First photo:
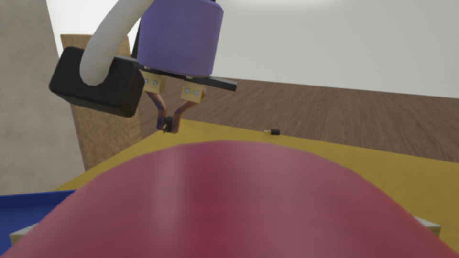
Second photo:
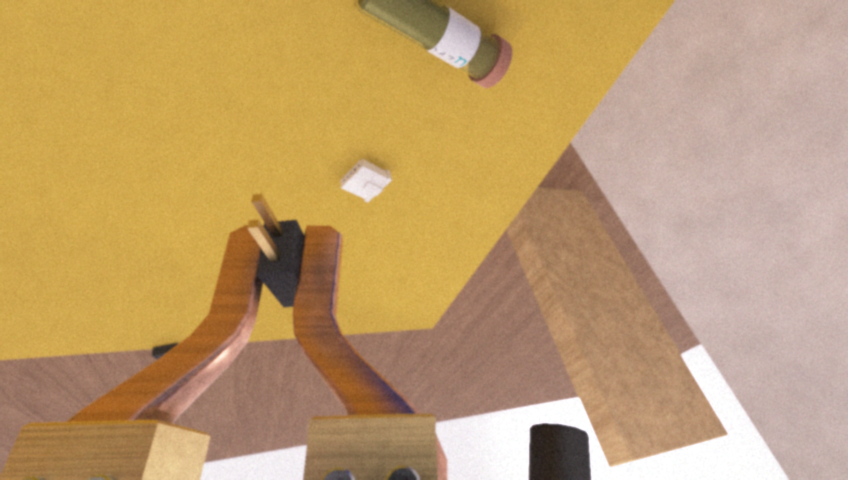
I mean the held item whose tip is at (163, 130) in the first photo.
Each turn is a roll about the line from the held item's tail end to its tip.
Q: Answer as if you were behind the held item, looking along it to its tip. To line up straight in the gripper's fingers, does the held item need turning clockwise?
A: No

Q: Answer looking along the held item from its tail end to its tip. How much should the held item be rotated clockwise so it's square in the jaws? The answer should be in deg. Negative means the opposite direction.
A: -5

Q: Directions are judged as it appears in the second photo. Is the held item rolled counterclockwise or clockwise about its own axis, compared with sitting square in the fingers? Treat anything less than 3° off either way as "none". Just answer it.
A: Counterclockwise
